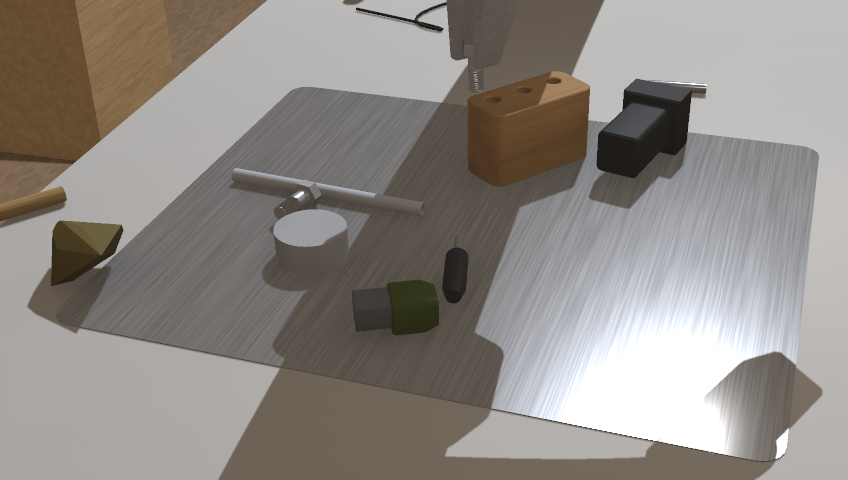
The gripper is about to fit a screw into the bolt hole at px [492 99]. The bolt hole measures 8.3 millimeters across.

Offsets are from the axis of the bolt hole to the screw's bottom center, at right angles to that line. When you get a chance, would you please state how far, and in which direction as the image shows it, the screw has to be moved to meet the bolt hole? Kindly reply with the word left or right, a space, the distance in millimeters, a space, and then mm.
right 8.8 mm

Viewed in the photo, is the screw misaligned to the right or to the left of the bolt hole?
Left

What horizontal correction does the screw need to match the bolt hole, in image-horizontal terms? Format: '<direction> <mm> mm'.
right 8.8 mm

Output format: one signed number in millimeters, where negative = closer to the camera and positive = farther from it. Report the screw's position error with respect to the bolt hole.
-8.8
